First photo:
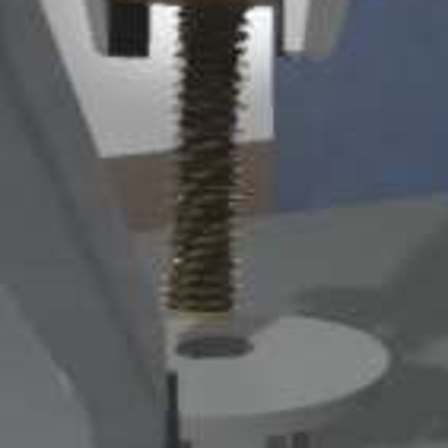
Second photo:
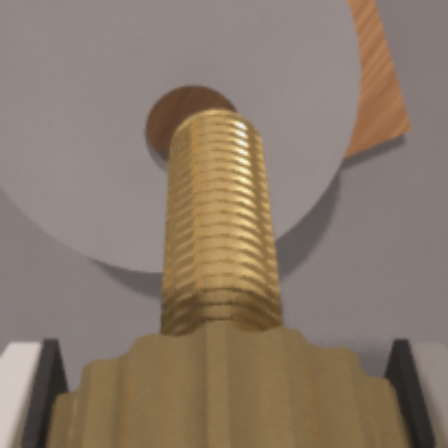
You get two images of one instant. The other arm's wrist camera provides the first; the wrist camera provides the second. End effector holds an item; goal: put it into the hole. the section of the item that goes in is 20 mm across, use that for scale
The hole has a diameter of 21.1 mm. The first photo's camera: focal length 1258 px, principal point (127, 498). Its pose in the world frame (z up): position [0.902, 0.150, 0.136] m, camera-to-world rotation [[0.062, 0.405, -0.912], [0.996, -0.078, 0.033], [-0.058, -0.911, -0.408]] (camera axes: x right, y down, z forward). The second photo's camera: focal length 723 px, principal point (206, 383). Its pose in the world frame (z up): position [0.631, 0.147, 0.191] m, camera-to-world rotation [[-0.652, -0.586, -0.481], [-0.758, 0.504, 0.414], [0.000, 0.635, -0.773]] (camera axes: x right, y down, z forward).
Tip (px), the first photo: (199, 313)
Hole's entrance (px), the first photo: (215, 347)
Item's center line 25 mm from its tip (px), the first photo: (203, 215)
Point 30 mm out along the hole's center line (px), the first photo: (211, 233)
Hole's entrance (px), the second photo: (193, 135)
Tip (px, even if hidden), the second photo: (216, 151)
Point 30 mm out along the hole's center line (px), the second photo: (191, 195)
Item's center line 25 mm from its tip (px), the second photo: (218, 224)
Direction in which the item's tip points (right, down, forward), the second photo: [-0.01, -0.75, 0.67]
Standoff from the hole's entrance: 8.6 mm
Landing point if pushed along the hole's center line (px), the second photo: (215, 136)
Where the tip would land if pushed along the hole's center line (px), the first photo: (200, 345)
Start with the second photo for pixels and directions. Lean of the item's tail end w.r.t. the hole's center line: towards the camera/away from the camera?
Away
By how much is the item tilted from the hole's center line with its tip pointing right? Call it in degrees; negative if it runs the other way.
-1
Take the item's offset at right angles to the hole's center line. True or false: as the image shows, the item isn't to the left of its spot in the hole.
True
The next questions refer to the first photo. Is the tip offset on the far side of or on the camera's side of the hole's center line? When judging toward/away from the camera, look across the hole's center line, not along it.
Far side
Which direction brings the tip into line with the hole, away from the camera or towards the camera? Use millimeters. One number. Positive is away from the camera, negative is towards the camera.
-2.8
